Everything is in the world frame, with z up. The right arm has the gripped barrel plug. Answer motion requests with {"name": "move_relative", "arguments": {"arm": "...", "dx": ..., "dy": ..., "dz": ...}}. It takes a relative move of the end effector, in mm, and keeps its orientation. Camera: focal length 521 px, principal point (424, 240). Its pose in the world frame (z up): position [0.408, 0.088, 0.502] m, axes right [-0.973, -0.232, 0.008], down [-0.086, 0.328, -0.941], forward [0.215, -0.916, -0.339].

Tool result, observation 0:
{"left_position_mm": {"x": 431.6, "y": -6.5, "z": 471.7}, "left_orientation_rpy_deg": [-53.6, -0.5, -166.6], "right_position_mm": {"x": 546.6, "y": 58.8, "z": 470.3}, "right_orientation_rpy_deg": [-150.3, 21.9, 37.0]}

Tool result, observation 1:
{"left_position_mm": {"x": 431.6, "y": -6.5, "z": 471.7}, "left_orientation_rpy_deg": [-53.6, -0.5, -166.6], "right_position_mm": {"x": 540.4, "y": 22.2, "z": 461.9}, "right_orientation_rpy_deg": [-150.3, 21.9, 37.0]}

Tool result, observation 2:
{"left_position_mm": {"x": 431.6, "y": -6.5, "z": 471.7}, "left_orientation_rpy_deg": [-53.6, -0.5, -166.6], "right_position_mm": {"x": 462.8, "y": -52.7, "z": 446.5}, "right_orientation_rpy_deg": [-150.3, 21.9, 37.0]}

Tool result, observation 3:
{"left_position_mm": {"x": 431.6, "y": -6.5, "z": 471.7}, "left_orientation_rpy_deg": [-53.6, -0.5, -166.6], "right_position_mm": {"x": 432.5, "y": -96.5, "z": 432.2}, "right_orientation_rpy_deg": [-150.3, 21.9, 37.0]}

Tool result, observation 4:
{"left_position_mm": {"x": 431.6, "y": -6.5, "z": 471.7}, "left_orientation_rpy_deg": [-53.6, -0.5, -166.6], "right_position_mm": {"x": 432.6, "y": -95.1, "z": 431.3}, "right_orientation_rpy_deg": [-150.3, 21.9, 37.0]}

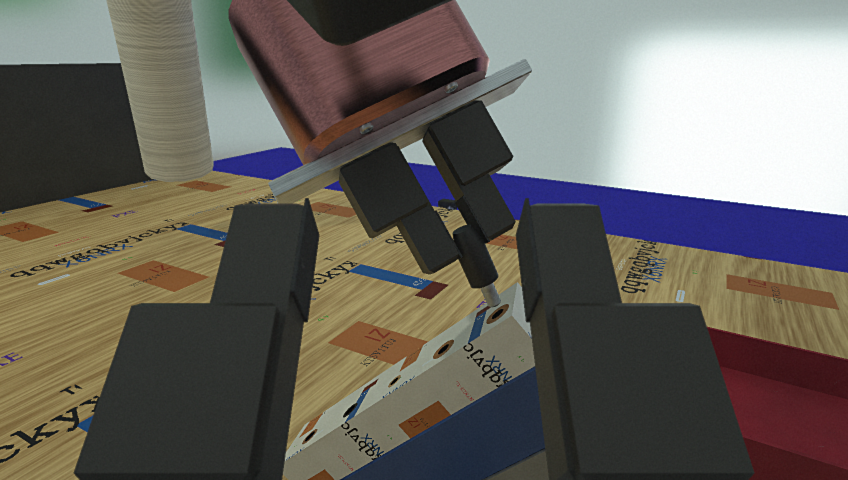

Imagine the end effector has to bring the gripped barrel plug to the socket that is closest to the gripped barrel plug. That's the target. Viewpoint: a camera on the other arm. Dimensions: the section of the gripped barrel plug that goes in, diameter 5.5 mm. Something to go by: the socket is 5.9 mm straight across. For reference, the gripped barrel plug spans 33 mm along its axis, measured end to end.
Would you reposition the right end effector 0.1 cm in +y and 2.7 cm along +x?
{"name": "move_relative", "arguments": {"arm": "right", "dx": 27.0, "dy": 1.0, "dz": 0.0}}
